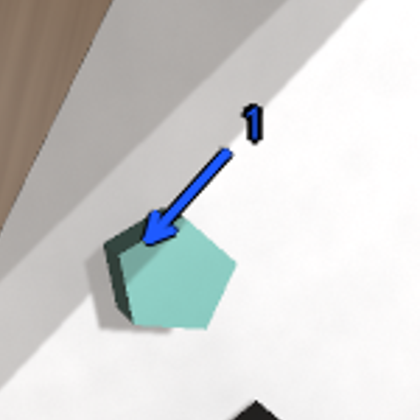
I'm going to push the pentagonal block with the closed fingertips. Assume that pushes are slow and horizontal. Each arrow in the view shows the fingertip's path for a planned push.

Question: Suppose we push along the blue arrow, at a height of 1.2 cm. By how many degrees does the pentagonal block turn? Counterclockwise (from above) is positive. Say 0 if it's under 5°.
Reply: 38
